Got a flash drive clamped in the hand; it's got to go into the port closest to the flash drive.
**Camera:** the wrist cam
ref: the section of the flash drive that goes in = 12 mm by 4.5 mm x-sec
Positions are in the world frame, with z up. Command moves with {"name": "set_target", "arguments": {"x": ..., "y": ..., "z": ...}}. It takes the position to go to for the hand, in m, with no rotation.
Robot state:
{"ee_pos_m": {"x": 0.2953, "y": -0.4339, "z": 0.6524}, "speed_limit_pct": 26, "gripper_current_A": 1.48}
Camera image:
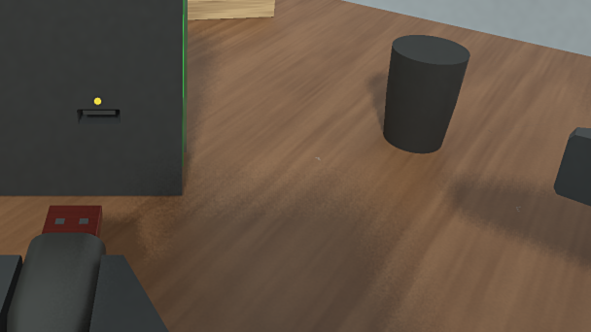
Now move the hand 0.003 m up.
{"name": "set_target", "arguments": {"x": 0.2953, "y": -0.4339, "z": 0.6554}}

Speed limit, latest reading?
26%
